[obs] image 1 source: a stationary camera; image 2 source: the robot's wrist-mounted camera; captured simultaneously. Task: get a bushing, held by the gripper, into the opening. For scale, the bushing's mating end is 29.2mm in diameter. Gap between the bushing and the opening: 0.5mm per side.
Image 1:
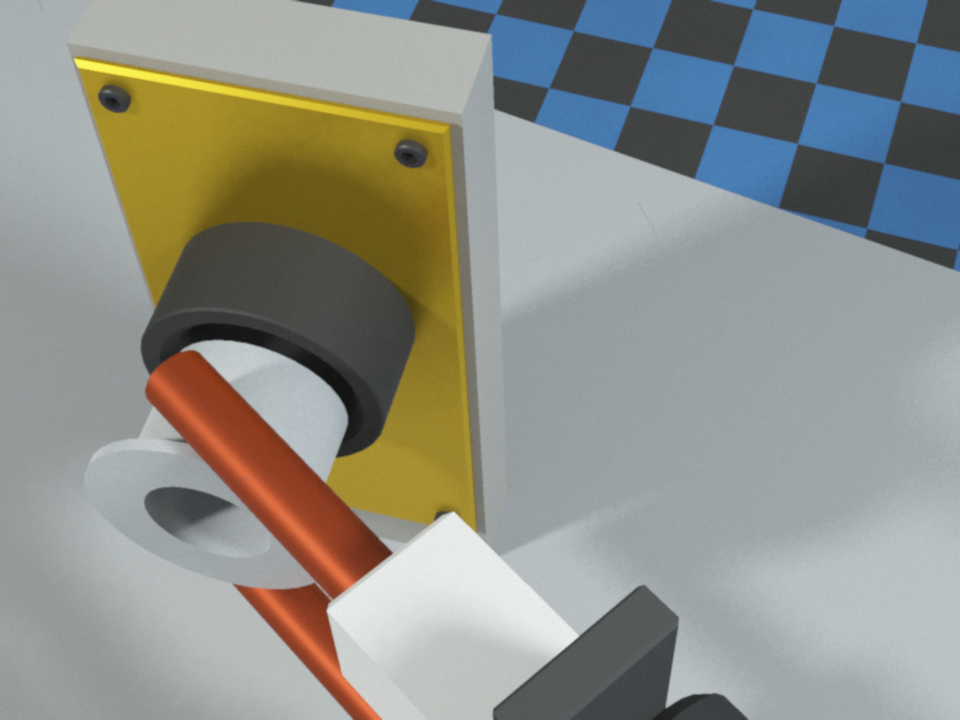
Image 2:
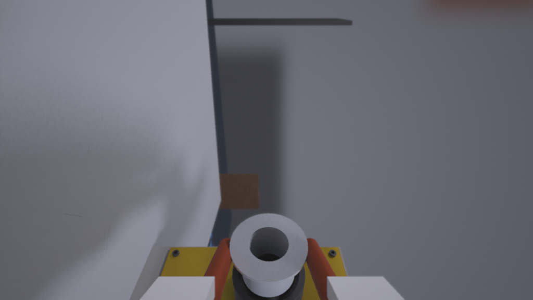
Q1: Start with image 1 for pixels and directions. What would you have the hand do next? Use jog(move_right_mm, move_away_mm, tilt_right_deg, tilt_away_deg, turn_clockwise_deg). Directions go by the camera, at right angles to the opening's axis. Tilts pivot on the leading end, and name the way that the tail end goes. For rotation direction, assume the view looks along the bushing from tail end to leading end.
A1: jog(-0.3, -0.1, 0, 0, 0)
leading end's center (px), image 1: [260, 396]
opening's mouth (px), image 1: [261, 389]
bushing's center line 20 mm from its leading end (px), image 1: [215, 502]
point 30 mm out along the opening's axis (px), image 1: [194, 551]
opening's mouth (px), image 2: [268, 270]
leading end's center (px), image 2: [268, 269]
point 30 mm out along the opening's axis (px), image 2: [269, 236]
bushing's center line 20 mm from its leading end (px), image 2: [268, 247]
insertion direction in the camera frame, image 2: [0.00, 0.83, 0.55]
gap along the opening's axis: 1 mm
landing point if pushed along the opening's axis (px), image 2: [268, 271]
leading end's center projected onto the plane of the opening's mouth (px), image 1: [262, 389]

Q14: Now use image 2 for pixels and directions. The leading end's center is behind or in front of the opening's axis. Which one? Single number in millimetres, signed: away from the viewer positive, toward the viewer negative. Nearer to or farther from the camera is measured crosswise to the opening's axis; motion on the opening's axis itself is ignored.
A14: 0
